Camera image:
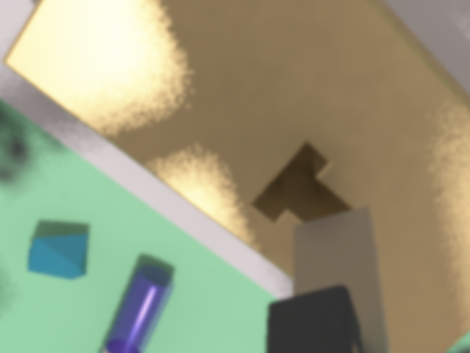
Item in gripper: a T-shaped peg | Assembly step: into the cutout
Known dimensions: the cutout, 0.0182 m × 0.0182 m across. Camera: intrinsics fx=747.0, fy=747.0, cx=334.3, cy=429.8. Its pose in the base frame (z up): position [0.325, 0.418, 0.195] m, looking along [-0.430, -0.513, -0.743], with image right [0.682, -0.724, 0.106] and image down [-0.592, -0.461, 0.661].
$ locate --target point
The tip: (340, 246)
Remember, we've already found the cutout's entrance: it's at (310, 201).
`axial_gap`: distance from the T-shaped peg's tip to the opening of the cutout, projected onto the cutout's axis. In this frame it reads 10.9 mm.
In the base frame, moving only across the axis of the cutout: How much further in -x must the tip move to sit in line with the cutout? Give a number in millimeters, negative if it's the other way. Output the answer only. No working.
0.0
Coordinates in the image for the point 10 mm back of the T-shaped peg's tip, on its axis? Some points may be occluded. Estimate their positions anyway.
(342, 272)
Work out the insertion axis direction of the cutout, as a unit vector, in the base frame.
[0.00, 0.00, -1.00]
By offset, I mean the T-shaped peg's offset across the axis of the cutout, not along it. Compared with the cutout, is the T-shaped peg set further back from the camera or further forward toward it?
Further back
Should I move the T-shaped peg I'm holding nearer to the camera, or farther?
I should move it nearer.
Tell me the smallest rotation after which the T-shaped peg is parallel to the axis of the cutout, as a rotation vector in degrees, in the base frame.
[0, 6, 0]
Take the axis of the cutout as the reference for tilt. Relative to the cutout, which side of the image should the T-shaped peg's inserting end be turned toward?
Left
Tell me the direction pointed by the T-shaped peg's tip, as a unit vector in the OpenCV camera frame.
[-0.03, -0.72, 0.70]
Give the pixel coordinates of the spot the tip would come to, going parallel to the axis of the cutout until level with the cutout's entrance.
(335, 223)
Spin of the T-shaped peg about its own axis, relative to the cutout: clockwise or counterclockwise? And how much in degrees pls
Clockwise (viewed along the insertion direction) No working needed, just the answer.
clockwise, 31 degrees
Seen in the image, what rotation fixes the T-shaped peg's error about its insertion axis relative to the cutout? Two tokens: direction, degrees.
anticlockwise 31
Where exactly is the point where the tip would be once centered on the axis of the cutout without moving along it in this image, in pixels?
(314, 224)
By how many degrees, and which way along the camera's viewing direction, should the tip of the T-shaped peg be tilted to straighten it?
3° away from the camera
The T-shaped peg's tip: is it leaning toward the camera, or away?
toward
